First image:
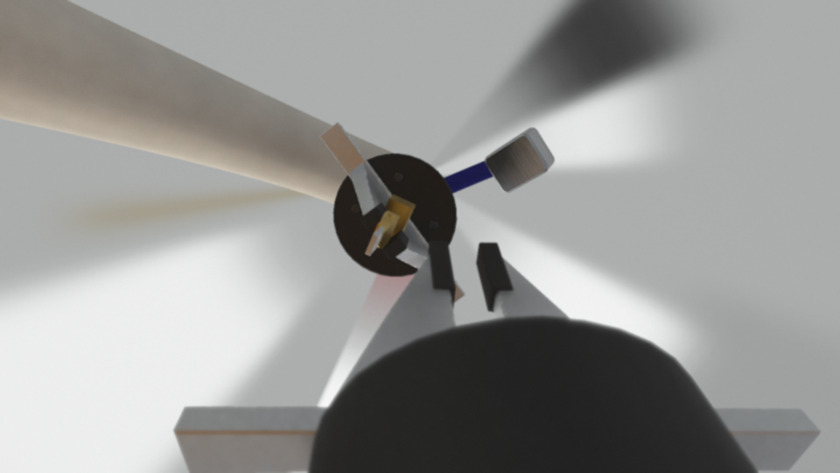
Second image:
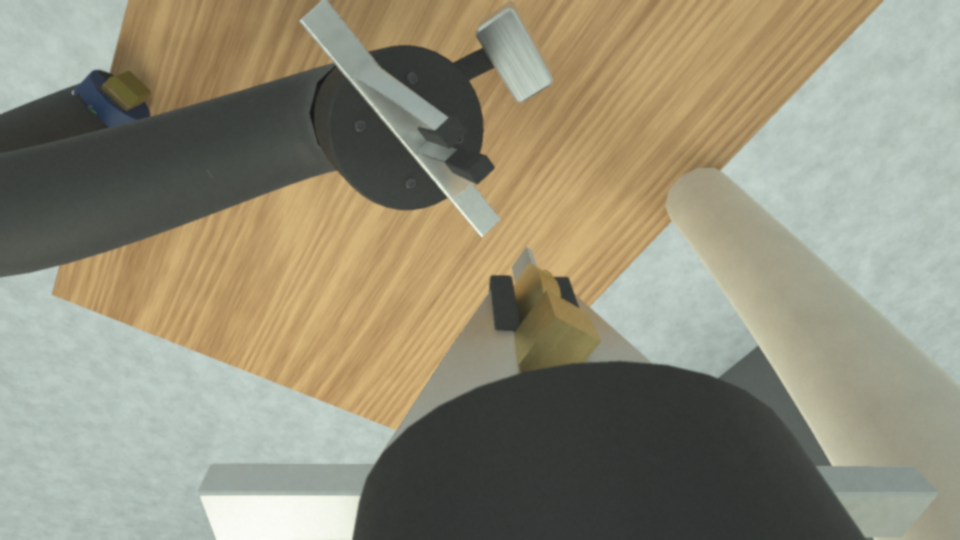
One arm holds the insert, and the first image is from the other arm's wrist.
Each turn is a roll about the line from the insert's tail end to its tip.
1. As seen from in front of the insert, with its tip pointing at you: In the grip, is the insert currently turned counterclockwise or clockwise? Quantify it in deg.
counterclockwise, 29.3°

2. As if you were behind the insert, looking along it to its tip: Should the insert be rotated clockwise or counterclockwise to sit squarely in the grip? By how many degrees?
counterclockwise, 29.3°
